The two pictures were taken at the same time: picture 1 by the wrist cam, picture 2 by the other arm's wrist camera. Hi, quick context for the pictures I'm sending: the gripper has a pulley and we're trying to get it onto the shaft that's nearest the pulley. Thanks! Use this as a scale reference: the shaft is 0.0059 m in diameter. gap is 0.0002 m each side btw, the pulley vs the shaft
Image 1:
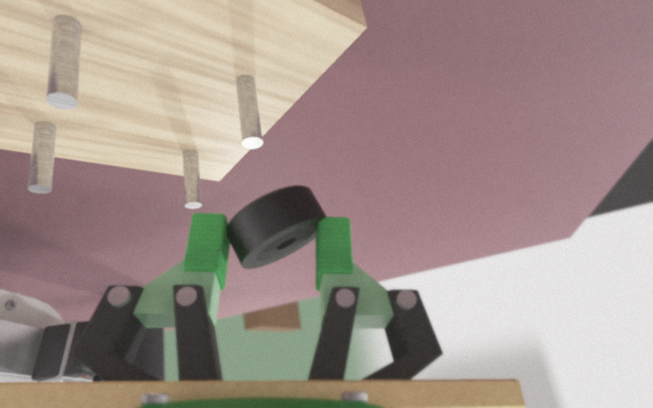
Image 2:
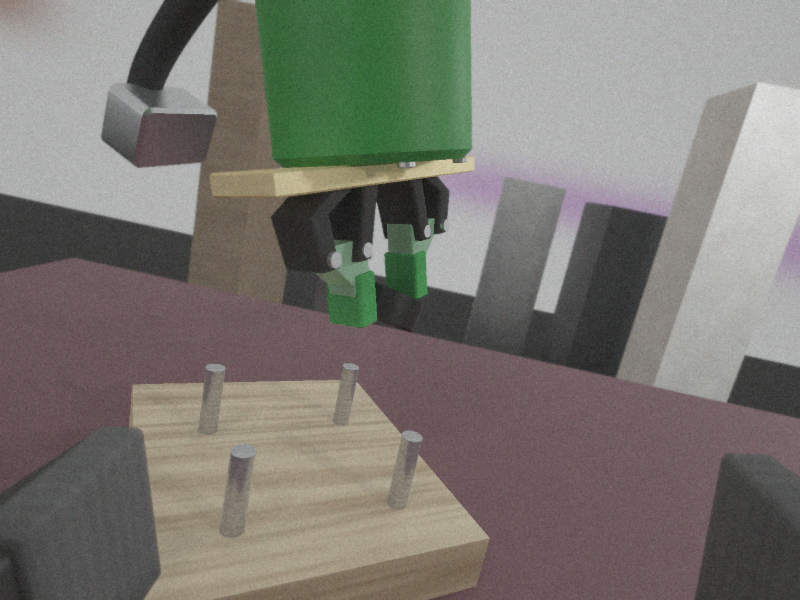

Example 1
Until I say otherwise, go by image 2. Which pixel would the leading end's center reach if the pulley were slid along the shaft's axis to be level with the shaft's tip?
(366, 370)
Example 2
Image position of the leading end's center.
(376, 319)
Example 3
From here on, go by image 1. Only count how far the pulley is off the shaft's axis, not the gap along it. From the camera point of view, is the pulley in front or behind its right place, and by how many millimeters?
Behind, 5.2 mm
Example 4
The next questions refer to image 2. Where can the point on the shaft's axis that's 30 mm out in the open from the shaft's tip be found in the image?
(366, 286)
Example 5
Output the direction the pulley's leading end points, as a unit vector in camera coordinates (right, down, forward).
[-0.37, 0.93, -0.08]
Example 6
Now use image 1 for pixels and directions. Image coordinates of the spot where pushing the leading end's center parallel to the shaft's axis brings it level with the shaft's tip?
(261, 151)
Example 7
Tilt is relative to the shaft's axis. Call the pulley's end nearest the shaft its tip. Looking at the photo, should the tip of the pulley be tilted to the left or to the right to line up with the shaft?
To the right.
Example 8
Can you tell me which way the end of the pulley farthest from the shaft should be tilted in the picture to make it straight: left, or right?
Left
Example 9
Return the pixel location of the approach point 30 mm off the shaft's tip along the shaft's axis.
(263, 242)
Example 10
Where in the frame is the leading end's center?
(268, 211)
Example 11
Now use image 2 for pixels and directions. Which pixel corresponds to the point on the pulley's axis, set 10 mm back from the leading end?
(387, 292)
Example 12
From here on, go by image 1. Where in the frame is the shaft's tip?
(252, 143)
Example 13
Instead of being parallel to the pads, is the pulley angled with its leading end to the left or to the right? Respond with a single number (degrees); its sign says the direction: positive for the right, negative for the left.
-29
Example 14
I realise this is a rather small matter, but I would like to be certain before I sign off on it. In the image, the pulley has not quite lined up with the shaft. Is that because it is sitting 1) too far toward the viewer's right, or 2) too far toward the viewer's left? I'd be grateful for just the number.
1
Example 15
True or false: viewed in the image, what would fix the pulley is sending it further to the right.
False
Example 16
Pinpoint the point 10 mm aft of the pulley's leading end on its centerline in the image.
(285, 241)
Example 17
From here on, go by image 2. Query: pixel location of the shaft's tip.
(351, 366)
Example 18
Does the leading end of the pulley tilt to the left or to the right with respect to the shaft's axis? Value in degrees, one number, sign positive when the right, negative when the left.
-11
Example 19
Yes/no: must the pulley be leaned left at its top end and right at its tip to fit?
yes
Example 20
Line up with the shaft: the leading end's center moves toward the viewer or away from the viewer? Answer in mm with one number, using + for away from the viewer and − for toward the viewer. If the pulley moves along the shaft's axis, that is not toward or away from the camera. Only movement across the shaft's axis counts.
0.8
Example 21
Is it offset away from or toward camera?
Toward
